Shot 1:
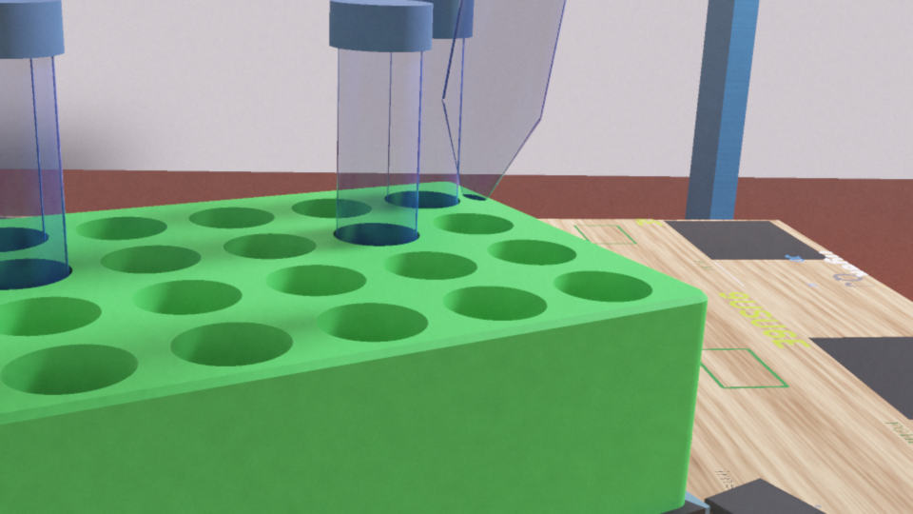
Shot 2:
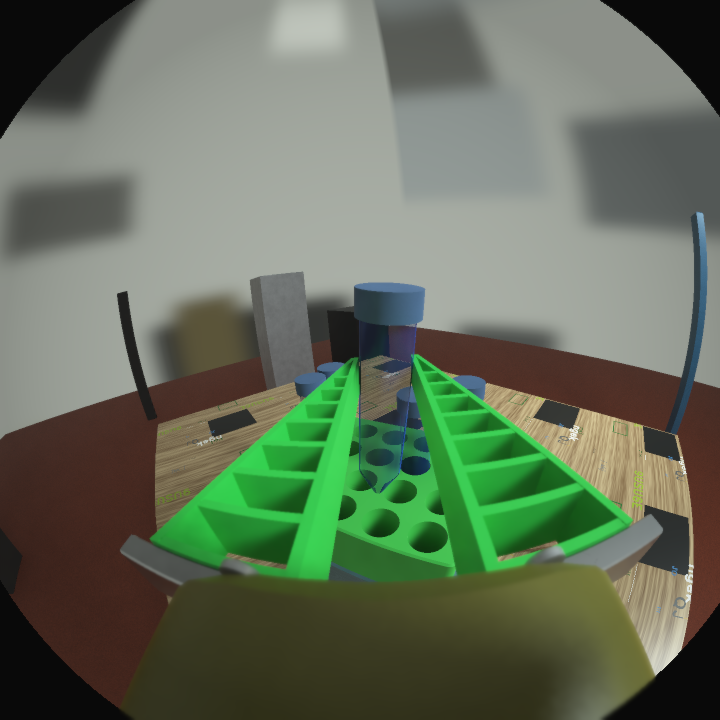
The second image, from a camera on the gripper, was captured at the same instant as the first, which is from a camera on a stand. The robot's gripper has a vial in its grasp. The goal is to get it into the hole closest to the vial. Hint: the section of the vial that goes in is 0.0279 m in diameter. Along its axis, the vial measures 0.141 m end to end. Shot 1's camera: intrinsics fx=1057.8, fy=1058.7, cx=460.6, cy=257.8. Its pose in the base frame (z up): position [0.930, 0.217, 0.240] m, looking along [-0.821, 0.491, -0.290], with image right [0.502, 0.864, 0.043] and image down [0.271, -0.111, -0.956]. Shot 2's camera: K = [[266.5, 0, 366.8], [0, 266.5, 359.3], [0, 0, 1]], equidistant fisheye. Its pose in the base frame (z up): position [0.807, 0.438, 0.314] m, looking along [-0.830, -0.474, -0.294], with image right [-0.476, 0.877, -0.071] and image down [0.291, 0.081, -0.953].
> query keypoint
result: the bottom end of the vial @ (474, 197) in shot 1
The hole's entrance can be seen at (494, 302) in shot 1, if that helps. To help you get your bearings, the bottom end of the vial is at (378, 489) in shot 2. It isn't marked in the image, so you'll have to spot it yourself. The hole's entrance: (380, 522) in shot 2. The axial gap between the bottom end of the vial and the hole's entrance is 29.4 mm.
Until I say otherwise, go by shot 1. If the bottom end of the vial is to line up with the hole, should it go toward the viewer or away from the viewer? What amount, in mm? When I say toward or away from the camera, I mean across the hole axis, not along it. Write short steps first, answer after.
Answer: Shot 1: tip at (474, 197), hole at (494, 302)
Shot 2: tip at (378, 489), hole at (380, 522)
Let g be the gap along the axis, d the offset away from shot 1's camera, and s the offset to the right in shot 1
s ≈ -7.2 mm
In shot 1 it looks 29.1 mm out along the axis: 0.94 g + 0.33 d = 29.1
In shot 2 it looks 0.0 mm across the axis (right is positive): 0.88 d + 0.48 s = 0.0
Solving: g = 29.6 mm, d = 3.9 mm
So: 3.9 mm toward
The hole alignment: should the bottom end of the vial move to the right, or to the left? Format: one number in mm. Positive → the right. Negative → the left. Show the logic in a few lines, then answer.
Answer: Tip at (474, 197), hole at (494, 302)
Gap along the axis ≈ 29.4 mm
Pushed straight in, it lands at (469, 296)
Its miss has a component of 25.2 px to the left
Scale that way ≈ 3.49 px/mm
Offset = 25.2 / 3.49 = 7.2 mm
So: 7.2
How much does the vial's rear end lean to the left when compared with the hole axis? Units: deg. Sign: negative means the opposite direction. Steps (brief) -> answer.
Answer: Tip at (474, 197)
50 mm back along its center line: (509, 17)
If it were straight, that would be at (483, 14)
The difference has a component of 26.7 px to the right
At about 3.74 px/mm, that's 26.7 / 3.74 = 7.1 mm
Its rear end leans asin(7.1 / 50) = 8° that way, so its tip points to the left
So: -8
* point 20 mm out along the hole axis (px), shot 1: (498, 234)
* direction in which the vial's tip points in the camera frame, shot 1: [-0.19, 0.95, 0.27]
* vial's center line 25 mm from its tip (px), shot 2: (379, 467)
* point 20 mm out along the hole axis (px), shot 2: (379, 506)
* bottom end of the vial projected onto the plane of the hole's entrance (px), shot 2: (379, 514)
